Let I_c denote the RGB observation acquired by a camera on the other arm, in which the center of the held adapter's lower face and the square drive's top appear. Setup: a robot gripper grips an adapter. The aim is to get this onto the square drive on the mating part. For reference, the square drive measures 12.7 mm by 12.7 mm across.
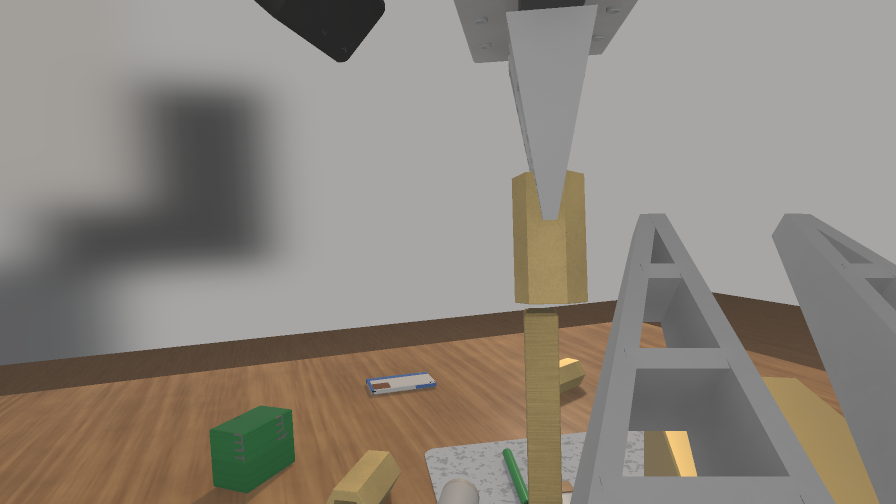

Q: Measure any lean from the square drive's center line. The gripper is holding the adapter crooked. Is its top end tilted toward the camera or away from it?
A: away

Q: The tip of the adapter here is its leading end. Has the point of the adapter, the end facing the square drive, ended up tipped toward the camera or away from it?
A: Toward the camera

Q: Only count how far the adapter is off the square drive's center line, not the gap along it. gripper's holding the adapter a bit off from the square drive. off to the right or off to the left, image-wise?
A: to the right

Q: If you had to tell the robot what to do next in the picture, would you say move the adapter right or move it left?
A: I'd say move it left.

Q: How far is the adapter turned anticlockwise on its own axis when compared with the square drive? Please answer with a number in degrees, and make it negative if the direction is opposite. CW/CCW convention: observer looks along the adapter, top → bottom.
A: -8.0

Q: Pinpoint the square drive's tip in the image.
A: (540, 310)

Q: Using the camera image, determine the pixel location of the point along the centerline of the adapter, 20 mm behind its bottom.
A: (549, 249)

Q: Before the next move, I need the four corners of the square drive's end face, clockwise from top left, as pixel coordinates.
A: (525, 308), (553, 307), (555, 312), (526, 313)

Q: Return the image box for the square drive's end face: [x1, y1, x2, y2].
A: [525, 307, 555, 313]

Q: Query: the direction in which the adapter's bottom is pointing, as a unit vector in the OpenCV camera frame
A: [0.02, 1.00, -0.03]

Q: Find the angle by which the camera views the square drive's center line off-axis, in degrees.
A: 79.5

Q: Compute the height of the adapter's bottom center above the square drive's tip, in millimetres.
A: 3

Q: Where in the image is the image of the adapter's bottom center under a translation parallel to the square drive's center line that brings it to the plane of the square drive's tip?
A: (551, 310)
